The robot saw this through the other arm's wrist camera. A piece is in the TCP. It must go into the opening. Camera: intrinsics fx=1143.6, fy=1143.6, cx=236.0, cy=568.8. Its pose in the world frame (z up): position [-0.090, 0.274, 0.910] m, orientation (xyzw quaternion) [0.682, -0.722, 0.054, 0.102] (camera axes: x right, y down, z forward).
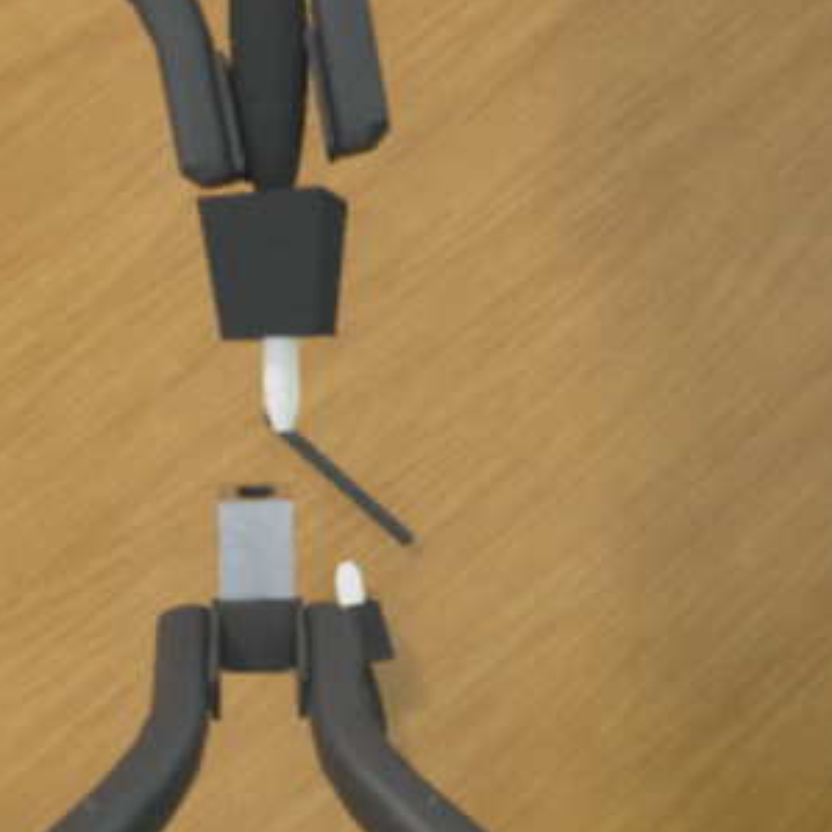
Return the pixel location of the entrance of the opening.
(254, 491)
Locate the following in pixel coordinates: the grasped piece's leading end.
(283, 429)
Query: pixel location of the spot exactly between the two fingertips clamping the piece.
(287, 166)
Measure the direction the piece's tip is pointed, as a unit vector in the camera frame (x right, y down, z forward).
[0.05, 0.98, 0.18]
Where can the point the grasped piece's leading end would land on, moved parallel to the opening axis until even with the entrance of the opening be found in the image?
(284, 488)
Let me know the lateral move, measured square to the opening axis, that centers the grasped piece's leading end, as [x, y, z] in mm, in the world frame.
[-0.2, 4.4, 0.7]
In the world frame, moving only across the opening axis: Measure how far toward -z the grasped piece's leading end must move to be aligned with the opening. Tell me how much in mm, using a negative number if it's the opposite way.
-0.7
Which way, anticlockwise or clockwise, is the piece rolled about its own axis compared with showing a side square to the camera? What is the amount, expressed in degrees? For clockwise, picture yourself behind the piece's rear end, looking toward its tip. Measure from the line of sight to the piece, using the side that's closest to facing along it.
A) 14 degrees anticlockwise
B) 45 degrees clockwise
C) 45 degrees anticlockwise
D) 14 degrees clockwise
D
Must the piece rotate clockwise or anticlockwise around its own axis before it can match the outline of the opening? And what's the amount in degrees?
Anticlockwise, 15 degrees
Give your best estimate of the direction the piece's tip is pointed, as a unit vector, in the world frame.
[-0.99, -0.02, -0.10]
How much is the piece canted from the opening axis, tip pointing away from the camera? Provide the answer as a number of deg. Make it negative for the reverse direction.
-4
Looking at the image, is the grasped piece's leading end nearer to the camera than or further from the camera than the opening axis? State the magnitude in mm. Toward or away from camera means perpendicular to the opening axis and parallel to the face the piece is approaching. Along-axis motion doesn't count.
Further, 1.8 mm
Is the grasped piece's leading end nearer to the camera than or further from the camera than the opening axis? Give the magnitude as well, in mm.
Further, 1.8 mm
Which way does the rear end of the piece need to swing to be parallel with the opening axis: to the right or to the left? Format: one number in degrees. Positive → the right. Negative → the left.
1
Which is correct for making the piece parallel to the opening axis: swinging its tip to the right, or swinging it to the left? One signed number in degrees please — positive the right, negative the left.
-1
